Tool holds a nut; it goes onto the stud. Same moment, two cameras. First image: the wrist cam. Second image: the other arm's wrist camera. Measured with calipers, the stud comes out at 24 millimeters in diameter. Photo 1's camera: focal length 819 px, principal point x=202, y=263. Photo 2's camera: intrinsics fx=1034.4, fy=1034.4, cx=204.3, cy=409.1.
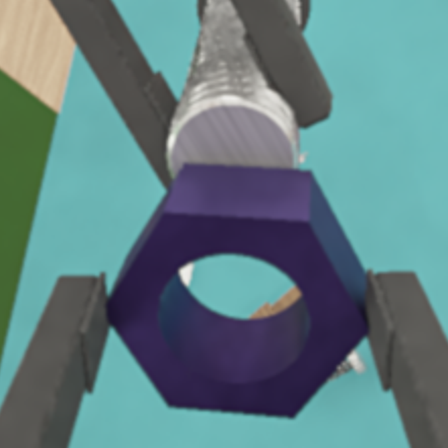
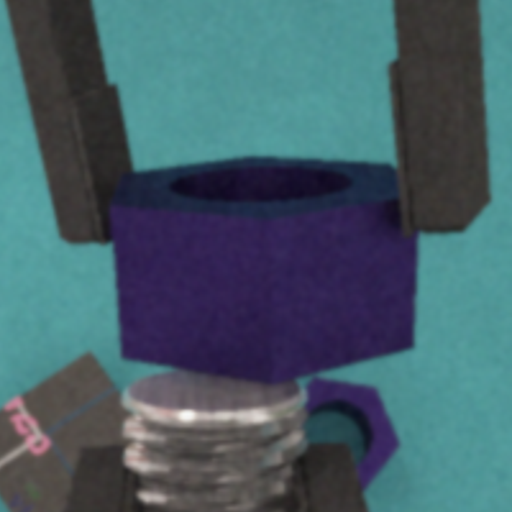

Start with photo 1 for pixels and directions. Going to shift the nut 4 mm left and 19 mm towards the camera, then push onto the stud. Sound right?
No. Swing the nut's back end 2.8° right and 6.1° away from the camera, pivoting on its leading end. Then make that move, and push it straight on.
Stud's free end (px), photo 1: x=231, y=161
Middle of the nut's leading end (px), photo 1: x=244, y=261
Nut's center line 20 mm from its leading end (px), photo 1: x=233, y=320
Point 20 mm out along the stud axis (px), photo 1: x=223, y=222
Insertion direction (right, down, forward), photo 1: [0.10, -0.58, 0.81]
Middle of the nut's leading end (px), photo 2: x=262, y=328
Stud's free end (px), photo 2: x=214, y=388
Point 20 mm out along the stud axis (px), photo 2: x=211, y=227
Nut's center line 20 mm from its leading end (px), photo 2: x=260, y=185
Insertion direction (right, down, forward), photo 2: [0.02, 0.96, 0.28]
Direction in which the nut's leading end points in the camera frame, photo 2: [0.04, 0.92, 0.39]
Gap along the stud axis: 4 mm
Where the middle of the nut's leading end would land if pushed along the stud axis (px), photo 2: x=262, y=354
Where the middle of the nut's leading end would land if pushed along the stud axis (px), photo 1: x=245, y=250
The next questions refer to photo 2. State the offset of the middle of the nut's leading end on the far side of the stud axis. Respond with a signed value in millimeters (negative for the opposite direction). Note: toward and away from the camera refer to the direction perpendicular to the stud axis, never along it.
18
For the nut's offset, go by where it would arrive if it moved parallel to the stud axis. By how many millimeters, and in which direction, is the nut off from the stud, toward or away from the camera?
18 mm away from the camera
